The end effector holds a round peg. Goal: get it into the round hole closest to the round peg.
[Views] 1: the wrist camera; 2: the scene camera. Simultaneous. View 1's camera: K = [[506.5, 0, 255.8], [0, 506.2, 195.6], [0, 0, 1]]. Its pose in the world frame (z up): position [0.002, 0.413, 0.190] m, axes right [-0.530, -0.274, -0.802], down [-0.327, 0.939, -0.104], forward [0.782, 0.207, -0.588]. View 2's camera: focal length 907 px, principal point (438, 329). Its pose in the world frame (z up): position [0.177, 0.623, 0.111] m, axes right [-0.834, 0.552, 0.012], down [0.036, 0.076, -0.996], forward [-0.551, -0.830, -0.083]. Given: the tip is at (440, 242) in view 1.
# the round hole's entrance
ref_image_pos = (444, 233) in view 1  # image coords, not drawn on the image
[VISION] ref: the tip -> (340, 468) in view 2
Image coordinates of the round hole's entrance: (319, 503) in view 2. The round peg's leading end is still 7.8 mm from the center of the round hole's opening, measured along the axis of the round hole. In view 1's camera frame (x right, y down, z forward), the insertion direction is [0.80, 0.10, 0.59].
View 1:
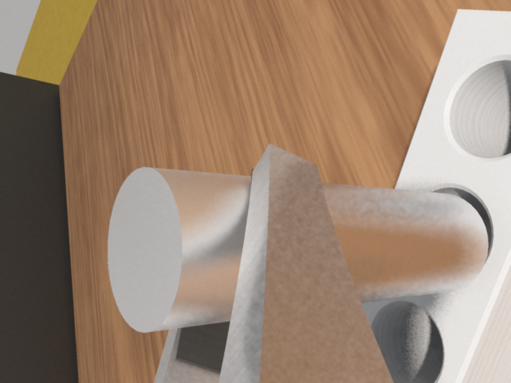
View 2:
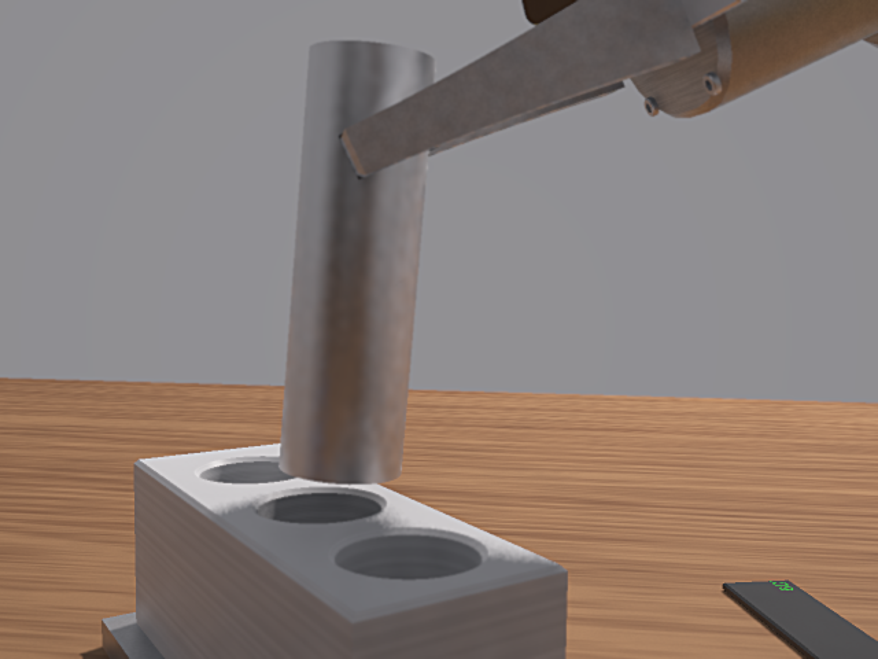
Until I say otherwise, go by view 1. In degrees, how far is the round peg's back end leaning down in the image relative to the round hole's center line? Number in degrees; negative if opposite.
3
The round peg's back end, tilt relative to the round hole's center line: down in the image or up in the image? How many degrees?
down, 3 degrees
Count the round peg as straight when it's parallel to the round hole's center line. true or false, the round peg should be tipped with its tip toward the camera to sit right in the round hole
true
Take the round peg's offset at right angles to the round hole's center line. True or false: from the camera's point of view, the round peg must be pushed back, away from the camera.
True
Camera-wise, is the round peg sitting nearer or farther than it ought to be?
nearer
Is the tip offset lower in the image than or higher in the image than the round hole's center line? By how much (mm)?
lower, 2.6 mm
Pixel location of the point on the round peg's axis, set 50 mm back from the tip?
(316, 244)
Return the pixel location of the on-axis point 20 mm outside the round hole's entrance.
(402, 229)
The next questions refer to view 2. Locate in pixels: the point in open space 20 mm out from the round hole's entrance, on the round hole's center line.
(319, 417)
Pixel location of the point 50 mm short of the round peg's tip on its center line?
(357, 250)
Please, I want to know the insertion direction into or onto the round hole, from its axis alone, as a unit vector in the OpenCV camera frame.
[-0.01, 1.00, 0.08]
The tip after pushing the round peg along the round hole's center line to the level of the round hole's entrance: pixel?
(340, 502)
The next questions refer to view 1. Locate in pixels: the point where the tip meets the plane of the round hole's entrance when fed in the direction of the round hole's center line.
(455, 243)
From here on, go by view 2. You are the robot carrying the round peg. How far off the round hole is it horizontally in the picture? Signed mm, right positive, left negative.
+4.7 mm
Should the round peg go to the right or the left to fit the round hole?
It should go to the left.
